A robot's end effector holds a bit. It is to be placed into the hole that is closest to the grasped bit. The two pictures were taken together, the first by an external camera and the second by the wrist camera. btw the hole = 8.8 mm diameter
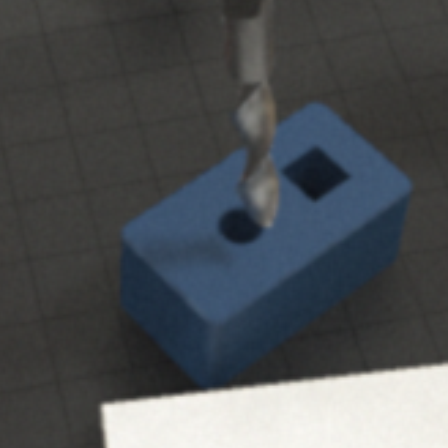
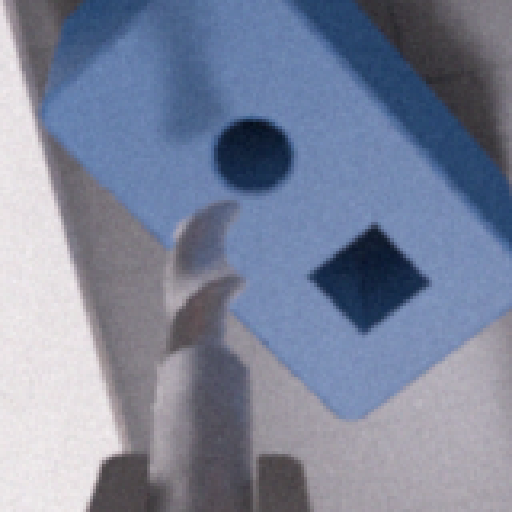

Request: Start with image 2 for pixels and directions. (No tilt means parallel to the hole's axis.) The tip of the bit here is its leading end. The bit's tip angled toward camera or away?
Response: away
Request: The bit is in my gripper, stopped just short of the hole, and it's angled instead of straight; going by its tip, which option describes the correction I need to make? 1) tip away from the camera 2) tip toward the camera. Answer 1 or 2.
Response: 2
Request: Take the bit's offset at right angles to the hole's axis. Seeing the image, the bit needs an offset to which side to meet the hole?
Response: The right
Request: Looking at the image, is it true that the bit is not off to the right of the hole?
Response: Yes
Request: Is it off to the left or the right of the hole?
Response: left
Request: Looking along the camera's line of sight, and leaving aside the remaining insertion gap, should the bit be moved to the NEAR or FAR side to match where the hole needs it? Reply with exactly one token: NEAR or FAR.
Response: NEAR
